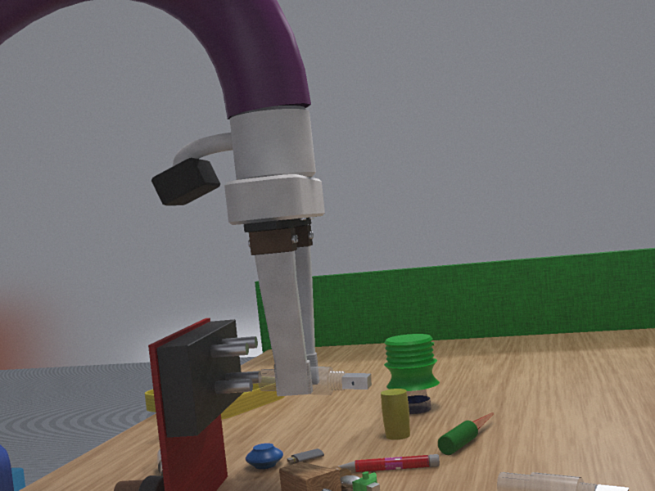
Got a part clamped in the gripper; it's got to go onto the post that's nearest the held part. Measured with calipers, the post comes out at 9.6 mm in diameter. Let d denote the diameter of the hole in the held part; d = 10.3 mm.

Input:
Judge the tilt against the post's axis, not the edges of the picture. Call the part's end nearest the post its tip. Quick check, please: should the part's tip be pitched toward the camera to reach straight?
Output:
Yes
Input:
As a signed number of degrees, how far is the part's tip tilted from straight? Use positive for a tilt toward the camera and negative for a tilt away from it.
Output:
-6°
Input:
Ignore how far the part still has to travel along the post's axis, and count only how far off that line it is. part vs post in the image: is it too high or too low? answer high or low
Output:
low
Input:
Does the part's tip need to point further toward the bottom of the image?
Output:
Yes
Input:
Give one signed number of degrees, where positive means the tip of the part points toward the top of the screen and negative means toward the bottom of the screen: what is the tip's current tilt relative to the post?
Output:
4
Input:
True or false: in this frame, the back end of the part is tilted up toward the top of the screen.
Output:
False
